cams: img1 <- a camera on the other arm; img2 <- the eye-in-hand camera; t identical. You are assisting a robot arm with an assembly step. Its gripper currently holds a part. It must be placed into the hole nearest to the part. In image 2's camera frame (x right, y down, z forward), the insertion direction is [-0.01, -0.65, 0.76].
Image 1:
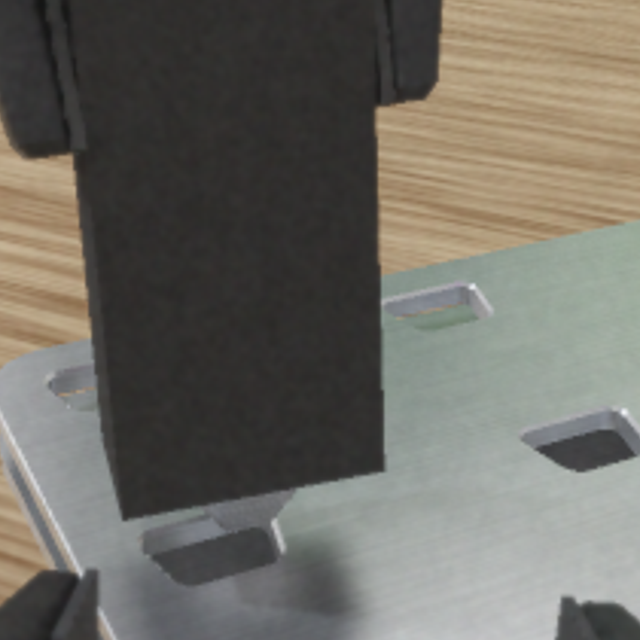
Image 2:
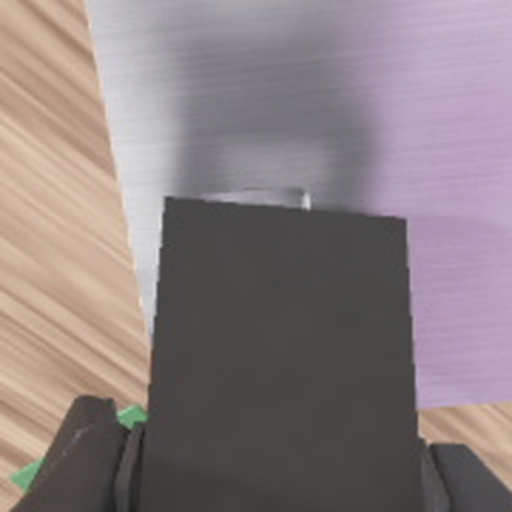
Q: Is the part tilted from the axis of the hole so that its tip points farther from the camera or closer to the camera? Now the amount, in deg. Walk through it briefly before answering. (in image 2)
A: If it were straight, the part would be seen about 31° from end-on
It's seen about 32° from end-on
Its tail end leans 32 - 31 = 1° farther from the camera, so its tip points closer to the camera
=> closer, 1 degree
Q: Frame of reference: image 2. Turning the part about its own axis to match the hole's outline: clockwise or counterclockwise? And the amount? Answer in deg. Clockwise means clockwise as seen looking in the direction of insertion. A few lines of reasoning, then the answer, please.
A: Across its tip, its midline runs from (252, 217) to (306, 222)
Matched to the hole, that would run from (252, 221) to (306, 218)
So it's rolled about 10° clockwise
=> counterclockwise, 10 degrees
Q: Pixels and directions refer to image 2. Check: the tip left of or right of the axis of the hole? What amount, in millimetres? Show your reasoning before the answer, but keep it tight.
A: Tip at (279, 220), hole at (247, 228)
Gap along the axis ≈ 2.0 mm
Pushed straight in, it lands at (278, 213)
Its miss has a component of 31.7 px right
Scale that way ≈ 5.87 px/mm
Offset = 31.7 / 5.87 = 5.4 mm
=> right, 5.4 mm
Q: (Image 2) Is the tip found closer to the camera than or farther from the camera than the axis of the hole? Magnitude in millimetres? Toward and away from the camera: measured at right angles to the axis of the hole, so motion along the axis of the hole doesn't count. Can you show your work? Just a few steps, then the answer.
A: Image 2: tip at (279, 220), hole at (247, 228)
Image 1: tip at (244, 516), hole at (217, 544)
Let g be the gap along the axis, d the offset away from image 2's camera, and s the offset to the right in image 2
s ≈ 5.4 mm
In image 2 it looks -1.1 mm out along the axis: 0.53 g + 0.85 d - 0.02 s = -1.1
In image 1 it looks 4.1 mm out along the axis: 0.77 g - 0.6 d + 0.22 s = 4.1
Solving: g = 1.9 mm, d = -2.4 mm
=> closer, 2.4 mm
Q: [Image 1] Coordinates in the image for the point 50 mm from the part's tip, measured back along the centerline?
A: (224, 207)
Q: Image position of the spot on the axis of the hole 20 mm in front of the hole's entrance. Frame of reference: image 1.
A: (214, 434)
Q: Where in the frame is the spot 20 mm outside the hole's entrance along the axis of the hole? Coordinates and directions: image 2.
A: (250, 295)
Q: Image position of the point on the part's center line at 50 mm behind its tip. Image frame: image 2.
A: (276, 418)
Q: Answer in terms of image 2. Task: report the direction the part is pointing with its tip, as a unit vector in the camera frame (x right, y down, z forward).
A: [0.04, -0.66, 0.75]
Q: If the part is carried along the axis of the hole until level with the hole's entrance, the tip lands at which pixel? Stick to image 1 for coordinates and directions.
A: (244, 526)
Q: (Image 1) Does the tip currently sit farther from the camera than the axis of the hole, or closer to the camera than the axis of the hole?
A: farther
